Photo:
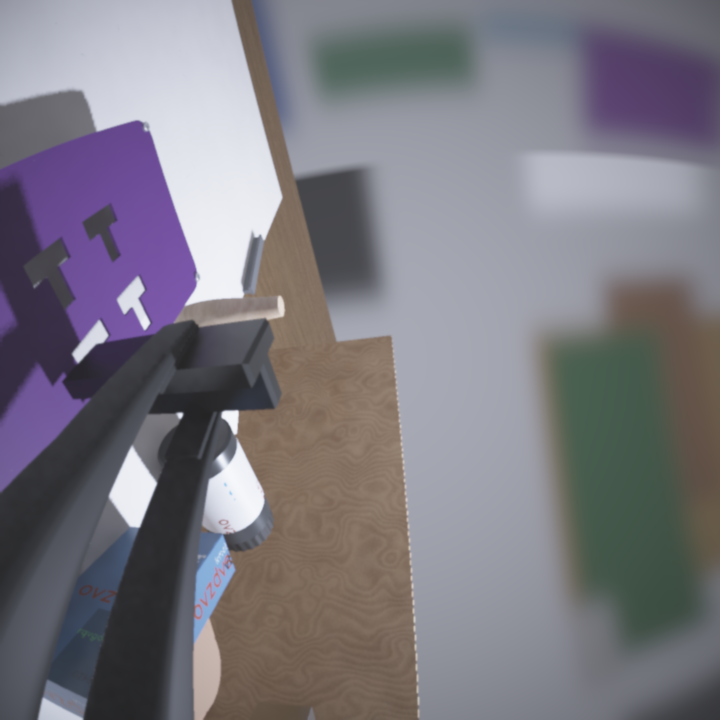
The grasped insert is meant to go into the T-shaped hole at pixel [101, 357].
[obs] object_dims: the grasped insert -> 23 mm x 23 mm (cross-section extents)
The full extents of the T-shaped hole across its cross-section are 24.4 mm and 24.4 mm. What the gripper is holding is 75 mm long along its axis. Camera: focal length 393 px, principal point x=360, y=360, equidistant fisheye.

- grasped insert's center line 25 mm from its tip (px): x=138, y=382
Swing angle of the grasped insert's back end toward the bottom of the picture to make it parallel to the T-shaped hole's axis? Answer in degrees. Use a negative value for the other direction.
-1
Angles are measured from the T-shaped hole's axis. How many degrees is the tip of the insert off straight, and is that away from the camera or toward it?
3°, away from the camera
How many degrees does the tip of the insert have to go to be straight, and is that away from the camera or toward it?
3°, toward the camera
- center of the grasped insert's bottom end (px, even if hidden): x=91, y=386
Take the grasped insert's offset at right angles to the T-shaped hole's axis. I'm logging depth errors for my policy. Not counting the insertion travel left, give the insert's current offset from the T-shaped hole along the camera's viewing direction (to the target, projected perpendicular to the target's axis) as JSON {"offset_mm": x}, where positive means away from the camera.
{"offset_mm": -15.3}
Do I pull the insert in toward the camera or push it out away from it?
Push it out away from the camera, 15.3 mm.
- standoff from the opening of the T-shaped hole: 7.2 mm
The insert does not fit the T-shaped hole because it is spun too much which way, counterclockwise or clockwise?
clockwise
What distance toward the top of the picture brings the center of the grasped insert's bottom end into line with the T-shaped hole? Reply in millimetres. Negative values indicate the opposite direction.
+10.6
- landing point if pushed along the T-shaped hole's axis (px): x=79, y=388
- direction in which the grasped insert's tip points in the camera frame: [-0.98, 0.09, 0.15]
